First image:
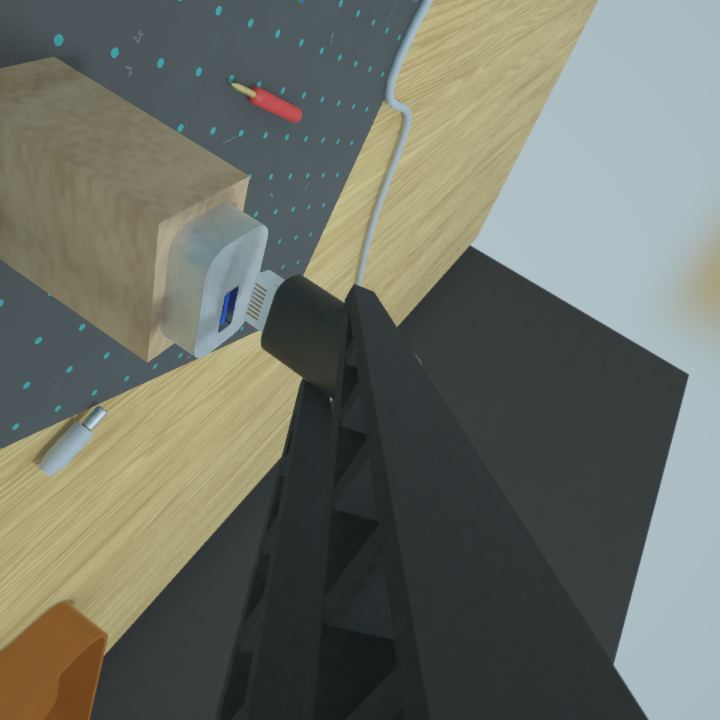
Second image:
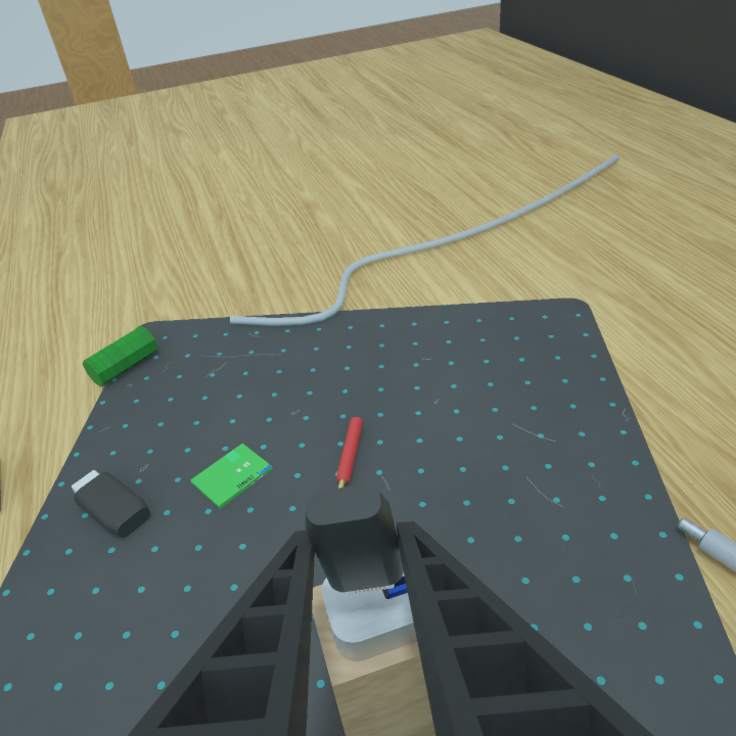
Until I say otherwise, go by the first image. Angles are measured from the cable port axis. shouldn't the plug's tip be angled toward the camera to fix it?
yes
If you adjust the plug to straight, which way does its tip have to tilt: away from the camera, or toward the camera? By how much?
Toward the camera, 9 degrees
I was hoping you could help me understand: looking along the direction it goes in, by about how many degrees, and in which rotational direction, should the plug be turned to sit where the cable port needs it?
13° counterclockwise
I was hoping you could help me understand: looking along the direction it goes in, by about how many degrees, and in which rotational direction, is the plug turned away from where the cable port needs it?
13° clockwise
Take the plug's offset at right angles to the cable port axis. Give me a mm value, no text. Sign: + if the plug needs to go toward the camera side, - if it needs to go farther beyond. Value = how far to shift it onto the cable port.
-7.3
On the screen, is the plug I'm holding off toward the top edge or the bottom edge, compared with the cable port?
top
